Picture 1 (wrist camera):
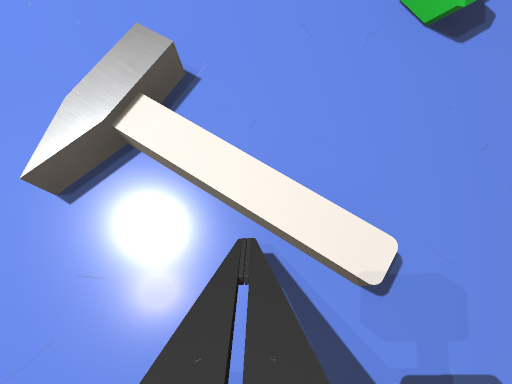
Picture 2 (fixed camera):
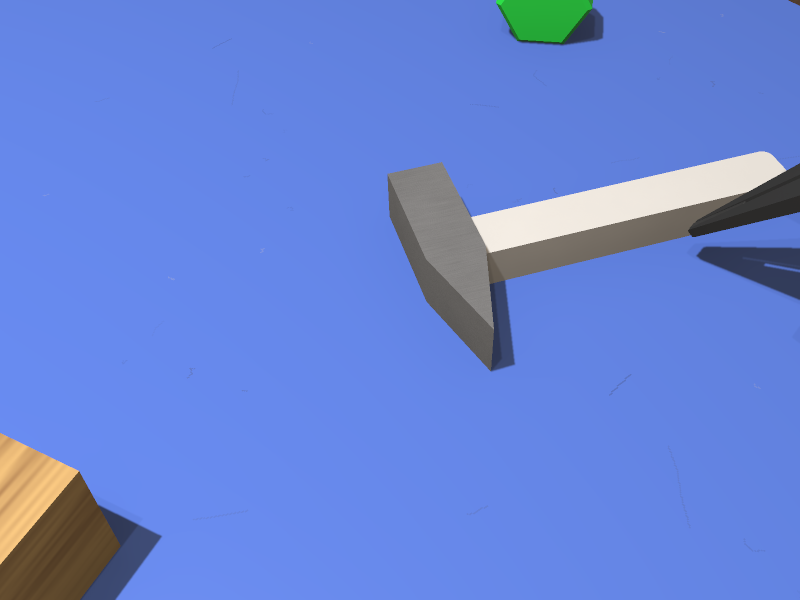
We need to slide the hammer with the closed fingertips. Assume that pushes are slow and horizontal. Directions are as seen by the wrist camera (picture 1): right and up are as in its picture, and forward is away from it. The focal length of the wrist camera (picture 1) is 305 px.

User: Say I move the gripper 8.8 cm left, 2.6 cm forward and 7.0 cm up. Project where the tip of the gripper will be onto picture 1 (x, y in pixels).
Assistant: (110, 124)

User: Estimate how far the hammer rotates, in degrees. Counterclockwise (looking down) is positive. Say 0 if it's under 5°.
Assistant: 0
